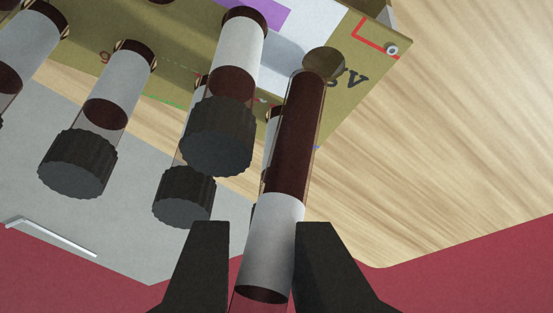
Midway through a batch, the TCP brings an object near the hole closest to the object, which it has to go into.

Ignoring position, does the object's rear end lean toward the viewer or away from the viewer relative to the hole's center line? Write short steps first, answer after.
Tip at (308, 81)
50 mm back along its center line: (284, 191)
If it were straight, that would be at (306, 184)
The difference has a component of 8.6 px away from the viewer
At about 1.93 px/mm, that's 8.6 / 1.93 = 4.5 mm
Its rear end leans asin(4.5 / 50) = 5° that way, so its tip points toward the viewer
=> away
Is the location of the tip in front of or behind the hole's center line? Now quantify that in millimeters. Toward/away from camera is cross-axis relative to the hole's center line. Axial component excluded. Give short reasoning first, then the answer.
Tip at (308, 81), hole at (323, 65)
Gap along the axis ≈ 5.3 mm
Pushed straight in, it lands at (308, 72)
Its miss has a component of 7.3 px away from the viewer
Scale that way ≈ 2.11 px/mm
Offset = 7.3 / 2.11 = 3.5 mm
=> behind, 3.5 mm
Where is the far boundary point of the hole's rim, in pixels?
(323, 82)
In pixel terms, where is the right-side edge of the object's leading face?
(325, 82)
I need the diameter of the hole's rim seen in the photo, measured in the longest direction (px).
44 px
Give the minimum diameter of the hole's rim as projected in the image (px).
36 px
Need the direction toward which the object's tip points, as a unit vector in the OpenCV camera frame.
[0.20, -0.80, 0.56]
